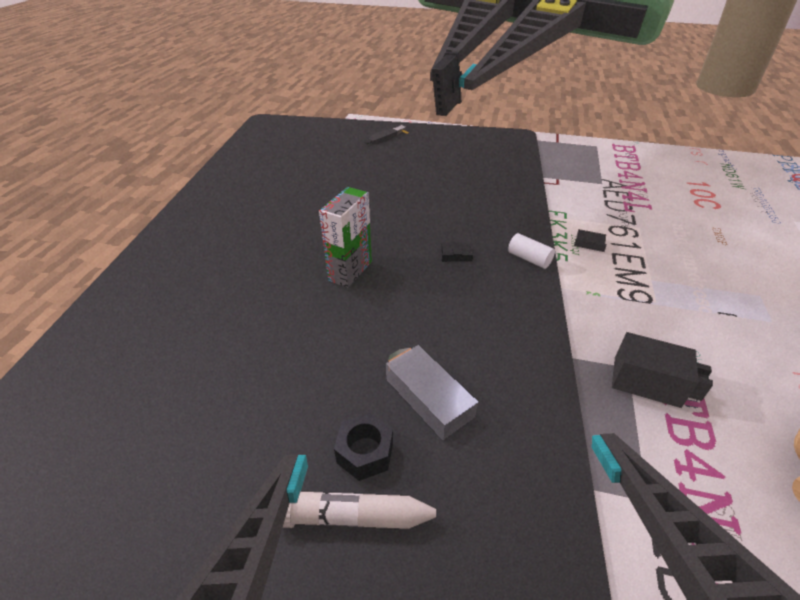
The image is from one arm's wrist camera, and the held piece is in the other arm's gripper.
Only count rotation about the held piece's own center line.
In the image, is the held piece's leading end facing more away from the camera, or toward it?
toward
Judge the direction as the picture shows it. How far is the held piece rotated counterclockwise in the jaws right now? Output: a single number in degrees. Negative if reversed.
8.4
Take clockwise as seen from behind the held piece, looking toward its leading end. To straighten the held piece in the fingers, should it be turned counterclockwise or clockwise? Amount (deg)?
counterclockwise, 8.4°
